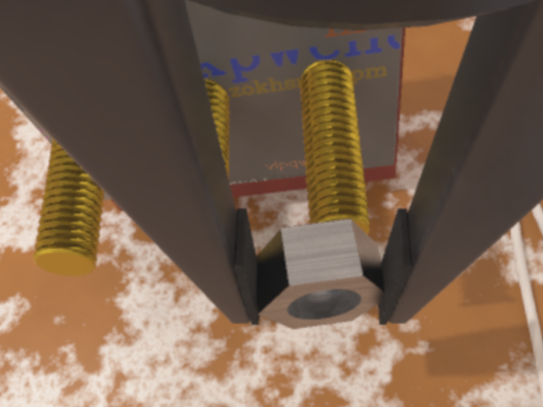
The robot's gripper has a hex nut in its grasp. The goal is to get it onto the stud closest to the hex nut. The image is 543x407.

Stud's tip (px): [340, 234]
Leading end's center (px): [315, 252]
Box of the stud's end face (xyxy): [312, 219, 368, 247]
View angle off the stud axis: 61°
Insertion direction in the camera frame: [-0.05, -0.93, 0.37]
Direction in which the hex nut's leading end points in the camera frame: [-0.15, -0.91, 0.38]
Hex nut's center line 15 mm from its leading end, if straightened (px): [318, 299]
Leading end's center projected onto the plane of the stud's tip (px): [312, 216]
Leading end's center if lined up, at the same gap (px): [343, 267]
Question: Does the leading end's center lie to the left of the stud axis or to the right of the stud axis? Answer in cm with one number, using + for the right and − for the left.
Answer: -0.81
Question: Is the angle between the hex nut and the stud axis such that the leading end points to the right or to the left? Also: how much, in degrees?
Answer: Left, 5°
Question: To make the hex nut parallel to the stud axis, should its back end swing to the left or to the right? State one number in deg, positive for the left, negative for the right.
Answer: 5
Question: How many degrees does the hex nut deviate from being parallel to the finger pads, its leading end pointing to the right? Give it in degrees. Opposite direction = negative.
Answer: -8
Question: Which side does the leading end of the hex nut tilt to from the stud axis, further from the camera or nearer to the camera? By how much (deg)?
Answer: 0°
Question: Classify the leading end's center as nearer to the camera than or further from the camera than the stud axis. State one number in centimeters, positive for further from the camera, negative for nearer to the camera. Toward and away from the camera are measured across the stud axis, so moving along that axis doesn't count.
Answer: -1.22
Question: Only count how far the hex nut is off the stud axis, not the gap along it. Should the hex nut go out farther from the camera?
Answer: Yes
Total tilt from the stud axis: 5°
